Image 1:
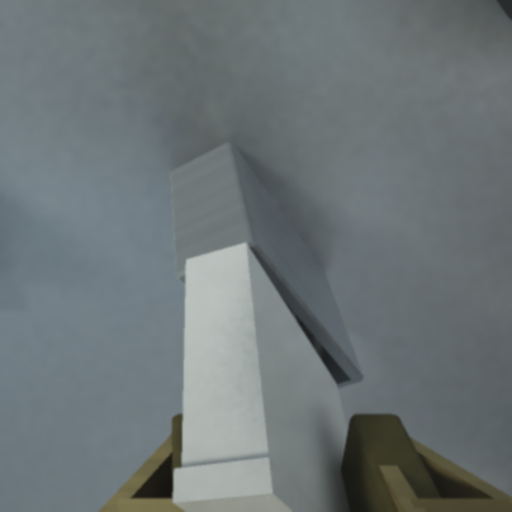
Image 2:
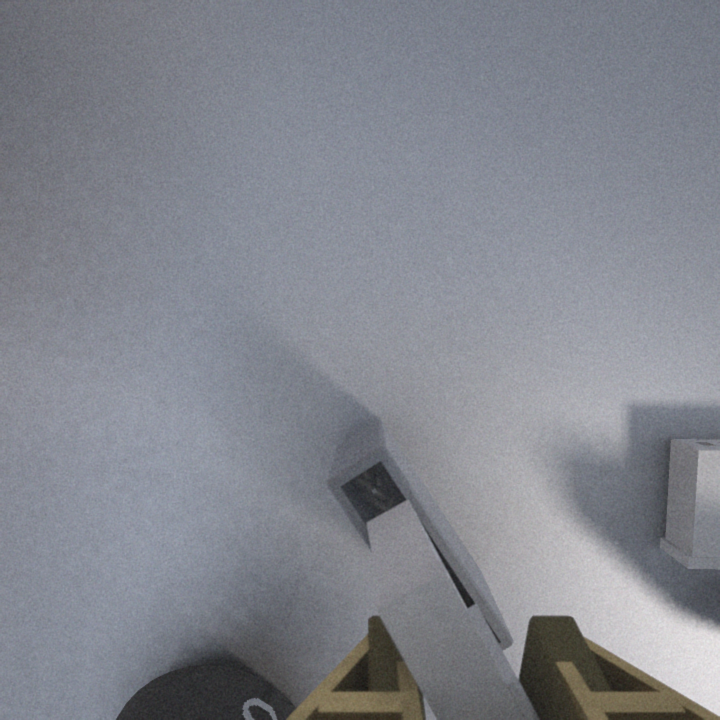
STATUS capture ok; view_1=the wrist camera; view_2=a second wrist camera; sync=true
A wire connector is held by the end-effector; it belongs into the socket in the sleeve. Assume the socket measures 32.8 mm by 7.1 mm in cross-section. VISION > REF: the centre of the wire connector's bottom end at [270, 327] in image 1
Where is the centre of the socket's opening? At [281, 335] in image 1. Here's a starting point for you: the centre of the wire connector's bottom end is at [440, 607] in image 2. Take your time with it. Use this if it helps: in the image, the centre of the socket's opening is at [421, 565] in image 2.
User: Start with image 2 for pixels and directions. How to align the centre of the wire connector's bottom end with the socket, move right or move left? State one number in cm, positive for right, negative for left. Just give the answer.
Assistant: -0.1
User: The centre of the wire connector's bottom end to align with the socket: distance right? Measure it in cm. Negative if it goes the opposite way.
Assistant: -0.1
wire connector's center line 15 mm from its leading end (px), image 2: [473, 692]
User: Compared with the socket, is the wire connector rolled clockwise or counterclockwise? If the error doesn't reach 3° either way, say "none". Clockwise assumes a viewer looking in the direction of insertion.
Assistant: clockwise
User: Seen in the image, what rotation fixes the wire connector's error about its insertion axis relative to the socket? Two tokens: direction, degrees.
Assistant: anticlockwise 5.2
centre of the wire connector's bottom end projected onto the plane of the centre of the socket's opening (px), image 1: [267, 312]
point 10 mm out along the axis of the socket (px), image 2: [431, 609]
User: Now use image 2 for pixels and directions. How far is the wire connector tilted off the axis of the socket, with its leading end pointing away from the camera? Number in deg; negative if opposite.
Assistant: +1.4
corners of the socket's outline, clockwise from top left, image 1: [193, 279], [247, 256], [351, 379], [306, 394]
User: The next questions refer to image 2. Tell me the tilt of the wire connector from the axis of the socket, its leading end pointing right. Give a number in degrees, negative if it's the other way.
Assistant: -4.9
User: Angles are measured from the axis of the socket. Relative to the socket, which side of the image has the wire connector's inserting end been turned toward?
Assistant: Left
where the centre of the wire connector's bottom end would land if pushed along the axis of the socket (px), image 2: [437, 598]
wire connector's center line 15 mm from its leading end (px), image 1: [290, 475]
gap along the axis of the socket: 0.2 cm
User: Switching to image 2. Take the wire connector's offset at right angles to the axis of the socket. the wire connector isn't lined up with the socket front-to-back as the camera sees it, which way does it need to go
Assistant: forward, toward the camera
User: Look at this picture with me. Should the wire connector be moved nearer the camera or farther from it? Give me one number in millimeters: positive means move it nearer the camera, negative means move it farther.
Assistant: +6 mm
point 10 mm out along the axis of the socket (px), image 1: [301, 417]
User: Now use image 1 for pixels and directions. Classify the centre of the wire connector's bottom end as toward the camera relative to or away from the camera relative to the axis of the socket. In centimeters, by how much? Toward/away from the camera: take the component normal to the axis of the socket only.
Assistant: toward, 0.6 cm
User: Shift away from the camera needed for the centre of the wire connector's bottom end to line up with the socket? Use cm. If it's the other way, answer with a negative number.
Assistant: +0.6
